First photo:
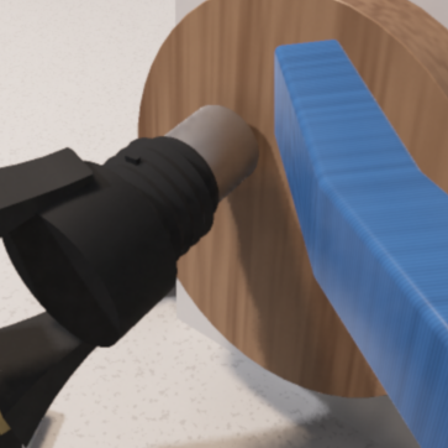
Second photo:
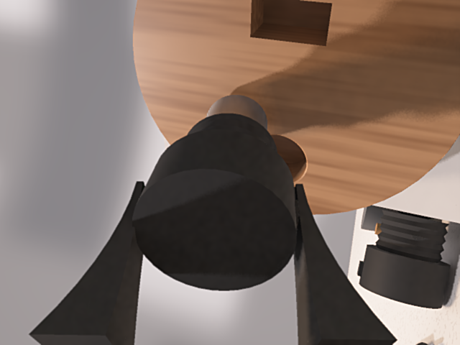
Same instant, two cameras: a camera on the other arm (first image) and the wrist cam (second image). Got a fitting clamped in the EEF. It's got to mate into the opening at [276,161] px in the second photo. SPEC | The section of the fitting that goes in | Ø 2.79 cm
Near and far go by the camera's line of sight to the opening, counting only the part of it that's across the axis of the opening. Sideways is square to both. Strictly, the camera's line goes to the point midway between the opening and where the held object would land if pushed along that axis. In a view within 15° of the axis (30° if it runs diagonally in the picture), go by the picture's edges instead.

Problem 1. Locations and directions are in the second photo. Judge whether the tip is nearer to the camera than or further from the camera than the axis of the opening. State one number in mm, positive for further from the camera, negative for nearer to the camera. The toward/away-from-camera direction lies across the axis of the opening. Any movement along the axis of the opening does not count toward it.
-12.0

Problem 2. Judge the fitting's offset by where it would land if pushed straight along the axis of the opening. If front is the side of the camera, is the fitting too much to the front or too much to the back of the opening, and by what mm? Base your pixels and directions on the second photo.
Too much to the front, 12.0 mm.

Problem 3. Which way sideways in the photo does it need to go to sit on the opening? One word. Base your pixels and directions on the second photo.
right

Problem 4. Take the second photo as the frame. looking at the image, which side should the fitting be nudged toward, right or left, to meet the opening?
right

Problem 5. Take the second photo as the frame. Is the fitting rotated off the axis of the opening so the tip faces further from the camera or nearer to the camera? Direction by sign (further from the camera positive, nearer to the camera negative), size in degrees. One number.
9

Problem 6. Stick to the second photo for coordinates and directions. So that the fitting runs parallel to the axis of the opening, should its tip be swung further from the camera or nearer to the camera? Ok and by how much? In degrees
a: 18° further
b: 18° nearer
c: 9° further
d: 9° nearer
d
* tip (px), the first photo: (226, 140)
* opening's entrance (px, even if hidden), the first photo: (193, 169)
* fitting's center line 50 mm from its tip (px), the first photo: (126, 223)
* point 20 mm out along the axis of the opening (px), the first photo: (153, 186)
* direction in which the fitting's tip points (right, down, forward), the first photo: [0.63, -0.57, 0.53]
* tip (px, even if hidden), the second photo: (236, 122)
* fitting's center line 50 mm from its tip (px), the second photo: (224, 183)
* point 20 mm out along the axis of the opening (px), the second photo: (266, 185)
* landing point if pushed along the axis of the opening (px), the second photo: (239, 118)
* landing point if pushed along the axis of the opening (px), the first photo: (235, 136)
